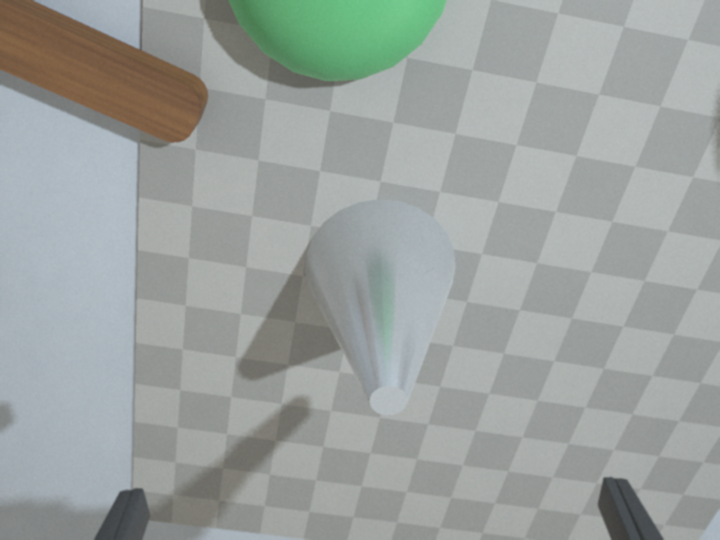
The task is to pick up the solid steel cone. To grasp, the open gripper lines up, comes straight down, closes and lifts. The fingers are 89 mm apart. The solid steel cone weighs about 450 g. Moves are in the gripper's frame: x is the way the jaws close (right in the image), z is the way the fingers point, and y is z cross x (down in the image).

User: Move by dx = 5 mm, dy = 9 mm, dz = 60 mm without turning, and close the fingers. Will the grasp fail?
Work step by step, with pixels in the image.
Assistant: Open fingertips: (229, 352) and (543, 344)
Their height above the table: 46 mm
Way in: clear.
The fingers overlap it by 22 mm from their tips.
Width at the pads: 22 mm
Once gripped, the pads press on it about 15° from head-on.
Weight: about 450 g
Center of mass: (382, 300), 0 mm horizontally from the middle of where it's gripped
The pads can hold that.
Answer: No

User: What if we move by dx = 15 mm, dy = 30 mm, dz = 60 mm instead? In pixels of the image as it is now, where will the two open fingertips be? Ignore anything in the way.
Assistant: (272, 407) and (570, 400)
